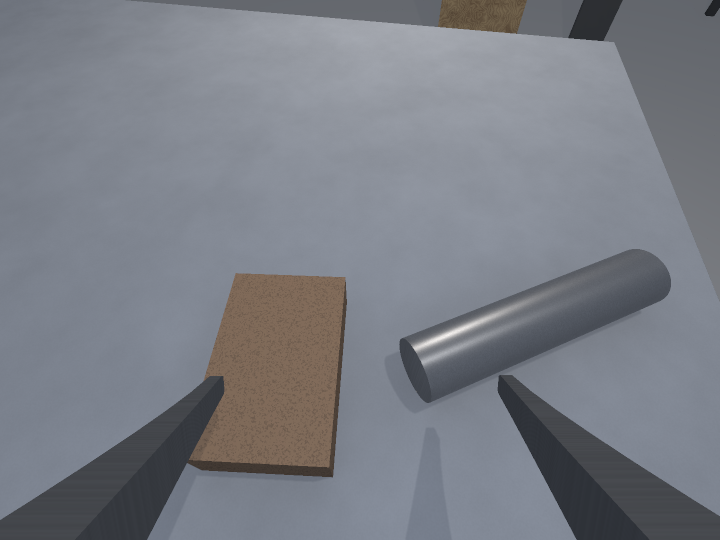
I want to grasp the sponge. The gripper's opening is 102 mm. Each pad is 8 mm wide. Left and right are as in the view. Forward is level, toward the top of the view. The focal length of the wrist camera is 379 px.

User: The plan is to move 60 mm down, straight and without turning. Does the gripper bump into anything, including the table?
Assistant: Yes
